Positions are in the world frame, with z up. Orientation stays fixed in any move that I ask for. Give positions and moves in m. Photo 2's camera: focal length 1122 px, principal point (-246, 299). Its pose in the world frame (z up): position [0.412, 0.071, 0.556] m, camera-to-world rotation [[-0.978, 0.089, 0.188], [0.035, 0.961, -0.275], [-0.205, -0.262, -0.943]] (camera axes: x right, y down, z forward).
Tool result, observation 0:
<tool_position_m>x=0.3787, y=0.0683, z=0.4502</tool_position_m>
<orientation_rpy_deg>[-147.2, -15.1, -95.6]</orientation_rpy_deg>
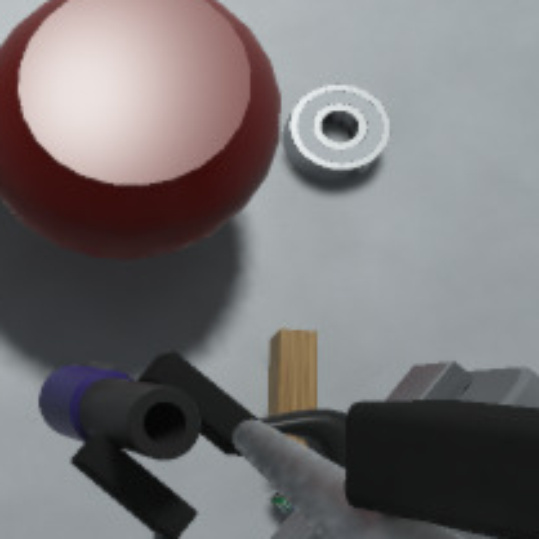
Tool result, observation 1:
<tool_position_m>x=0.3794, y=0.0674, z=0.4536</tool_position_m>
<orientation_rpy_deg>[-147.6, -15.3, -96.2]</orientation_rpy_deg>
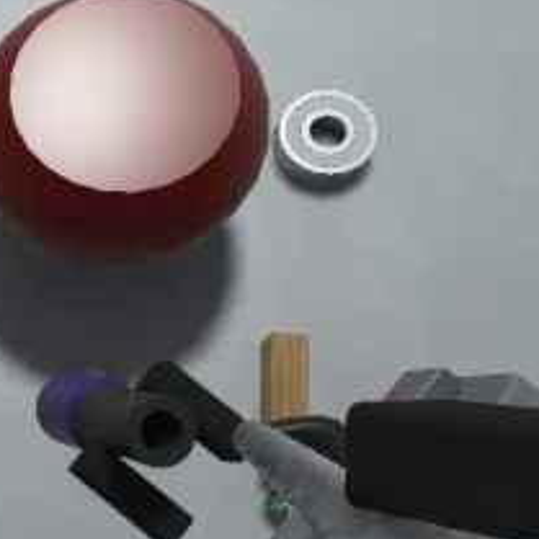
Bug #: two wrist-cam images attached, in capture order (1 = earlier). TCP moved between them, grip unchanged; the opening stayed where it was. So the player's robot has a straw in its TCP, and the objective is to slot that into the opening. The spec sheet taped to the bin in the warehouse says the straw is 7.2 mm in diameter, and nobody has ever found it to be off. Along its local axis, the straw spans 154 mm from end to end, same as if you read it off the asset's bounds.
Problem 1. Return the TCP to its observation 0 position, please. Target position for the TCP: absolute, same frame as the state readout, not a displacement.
x=0.3787, y=0.0683, z=0.4502
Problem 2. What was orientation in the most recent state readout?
[-147.6, -15.3, -96.2]
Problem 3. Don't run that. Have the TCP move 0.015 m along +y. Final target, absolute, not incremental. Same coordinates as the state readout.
x=0.3794, y=0.0824, z=0.4536
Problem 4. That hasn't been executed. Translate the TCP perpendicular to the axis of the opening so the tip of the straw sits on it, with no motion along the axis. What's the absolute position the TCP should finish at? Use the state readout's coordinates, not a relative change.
x=0.3899, y=0.0675, z=0.4562
